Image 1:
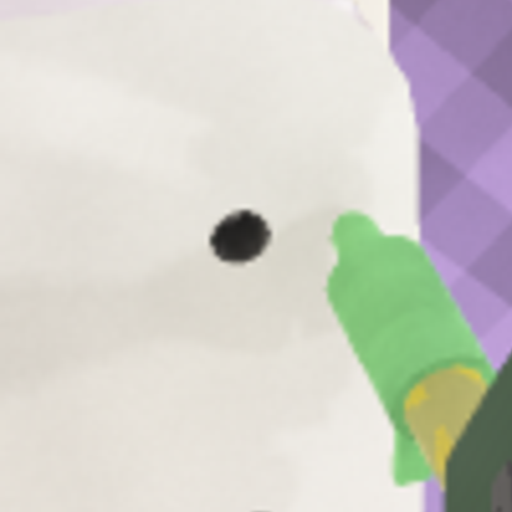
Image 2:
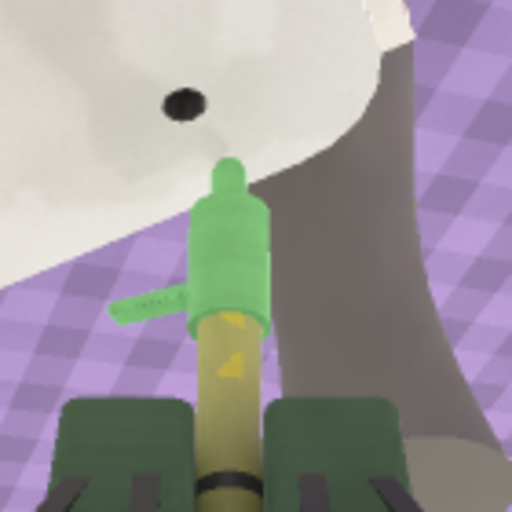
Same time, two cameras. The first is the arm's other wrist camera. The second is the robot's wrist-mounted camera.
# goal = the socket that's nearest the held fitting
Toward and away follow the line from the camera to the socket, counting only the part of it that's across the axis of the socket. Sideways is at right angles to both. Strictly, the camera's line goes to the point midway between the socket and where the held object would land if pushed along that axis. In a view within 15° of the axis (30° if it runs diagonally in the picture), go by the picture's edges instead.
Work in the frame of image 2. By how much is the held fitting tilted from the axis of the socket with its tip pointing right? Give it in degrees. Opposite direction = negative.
8
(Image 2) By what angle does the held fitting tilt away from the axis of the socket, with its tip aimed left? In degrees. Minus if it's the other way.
-8
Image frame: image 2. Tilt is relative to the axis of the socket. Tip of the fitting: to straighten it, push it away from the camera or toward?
Away
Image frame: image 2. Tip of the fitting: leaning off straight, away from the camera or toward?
Toward
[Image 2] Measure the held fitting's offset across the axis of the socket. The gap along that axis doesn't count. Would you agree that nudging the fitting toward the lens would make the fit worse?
No
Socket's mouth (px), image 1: (240, 237)
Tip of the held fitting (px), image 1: (348, 223)
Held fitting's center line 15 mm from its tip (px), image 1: (421, 358)
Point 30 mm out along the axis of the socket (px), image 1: (359, 477)
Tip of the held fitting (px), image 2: (229, 163)
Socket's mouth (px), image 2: (184, 105)
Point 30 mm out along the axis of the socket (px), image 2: (222, 350)
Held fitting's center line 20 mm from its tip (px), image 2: (229, 336)
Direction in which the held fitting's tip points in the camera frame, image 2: [0.00, -0.82, 0.58]
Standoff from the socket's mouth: 2 mm
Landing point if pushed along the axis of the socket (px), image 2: (226, 147)
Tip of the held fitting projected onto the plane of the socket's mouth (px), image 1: (340, 209)
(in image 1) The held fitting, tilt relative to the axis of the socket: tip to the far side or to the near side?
Near side
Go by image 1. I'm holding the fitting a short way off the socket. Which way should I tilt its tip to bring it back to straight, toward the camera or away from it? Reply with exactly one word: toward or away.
away
